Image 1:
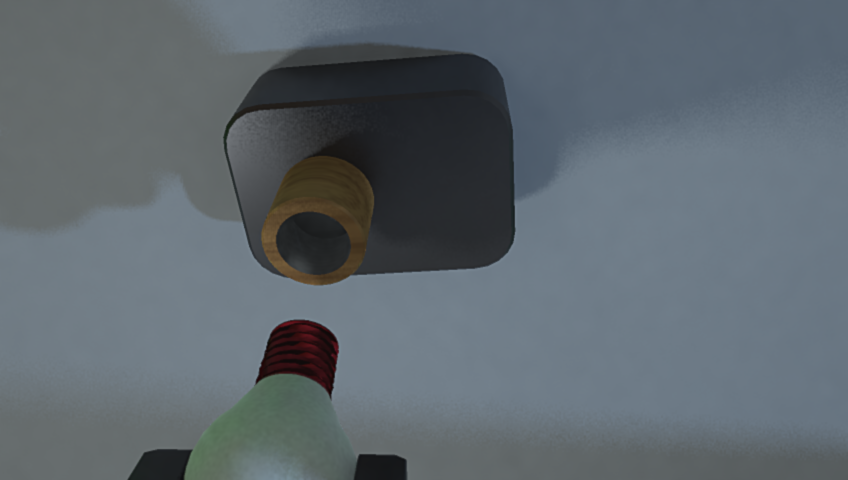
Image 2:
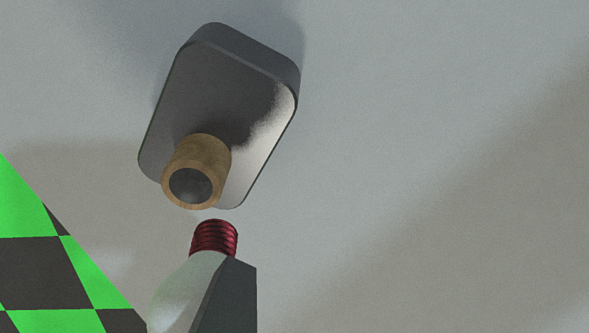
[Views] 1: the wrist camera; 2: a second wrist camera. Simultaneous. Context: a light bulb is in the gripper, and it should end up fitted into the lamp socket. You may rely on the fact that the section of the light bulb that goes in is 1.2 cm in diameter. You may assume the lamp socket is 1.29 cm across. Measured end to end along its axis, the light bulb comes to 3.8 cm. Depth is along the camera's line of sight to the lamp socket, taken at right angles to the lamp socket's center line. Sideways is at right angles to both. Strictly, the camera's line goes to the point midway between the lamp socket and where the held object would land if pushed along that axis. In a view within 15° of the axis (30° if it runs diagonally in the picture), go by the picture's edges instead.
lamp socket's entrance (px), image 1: [313, 244]
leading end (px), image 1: [304, 343]
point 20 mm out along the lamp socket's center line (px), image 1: [291, 317]
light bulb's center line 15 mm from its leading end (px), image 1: [287, 416]
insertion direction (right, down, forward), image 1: [0.03, -0.53, 0.85]
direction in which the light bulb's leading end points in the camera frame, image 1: [0.03, -0.61, 0.79]
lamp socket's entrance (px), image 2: [190, 186]
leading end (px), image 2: [216, 233]
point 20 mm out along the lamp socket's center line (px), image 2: [170, 232]
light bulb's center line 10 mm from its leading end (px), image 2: [211, 261]
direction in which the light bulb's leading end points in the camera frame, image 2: [-0.02, -0.57, 0.82]
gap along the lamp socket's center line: 12.4 mm
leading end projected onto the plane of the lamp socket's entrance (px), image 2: [225, 205]
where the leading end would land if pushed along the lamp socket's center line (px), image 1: [316, 298]
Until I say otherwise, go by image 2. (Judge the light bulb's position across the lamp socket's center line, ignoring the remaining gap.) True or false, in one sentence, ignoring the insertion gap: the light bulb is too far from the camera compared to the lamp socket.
True, it is too far from the camera.
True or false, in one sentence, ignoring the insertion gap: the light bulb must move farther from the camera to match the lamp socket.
False, it must not move farther from the camera.
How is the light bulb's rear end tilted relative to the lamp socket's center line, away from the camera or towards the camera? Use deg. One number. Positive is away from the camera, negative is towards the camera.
1
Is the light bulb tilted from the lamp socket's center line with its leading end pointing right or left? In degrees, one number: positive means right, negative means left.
-5
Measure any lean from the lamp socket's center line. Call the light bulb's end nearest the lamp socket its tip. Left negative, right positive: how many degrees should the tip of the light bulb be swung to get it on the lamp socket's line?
5°
